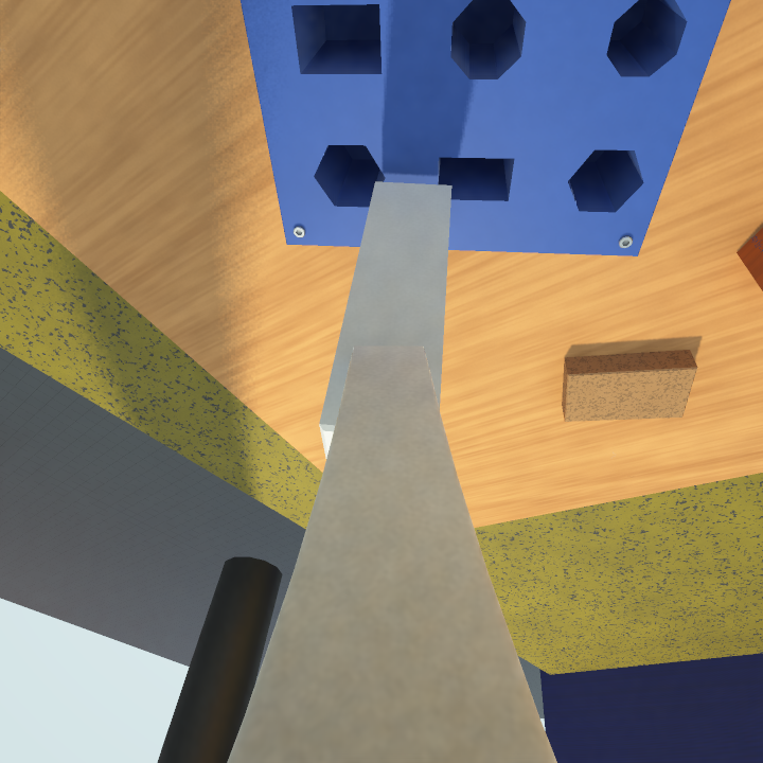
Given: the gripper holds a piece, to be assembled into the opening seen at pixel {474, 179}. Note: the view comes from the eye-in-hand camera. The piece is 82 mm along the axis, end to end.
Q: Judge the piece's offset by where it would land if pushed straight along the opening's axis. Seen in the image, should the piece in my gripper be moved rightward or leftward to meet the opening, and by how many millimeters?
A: Rightward, 17.1 mm

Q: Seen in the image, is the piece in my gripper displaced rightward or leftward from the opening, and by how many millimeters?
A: Leftward, 17.1 mm

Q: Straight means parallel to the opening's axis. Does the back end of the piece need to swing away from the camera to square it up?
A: No

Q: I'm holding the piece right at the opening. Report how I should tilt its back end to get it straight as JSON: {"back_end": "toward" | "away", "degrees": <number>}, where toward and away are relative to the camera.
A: {"back_end": "toward", "degrees": 5}

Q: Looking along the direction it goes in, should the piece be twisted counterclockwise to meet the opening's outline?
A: Yes.

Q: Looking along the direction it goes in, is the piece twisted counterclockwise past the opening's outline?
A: No.

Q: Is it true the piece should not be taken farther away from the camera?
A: Yes

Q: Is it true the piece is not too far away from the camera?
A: No

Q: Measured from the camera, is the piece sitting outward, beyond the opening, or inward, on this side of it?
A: Outward
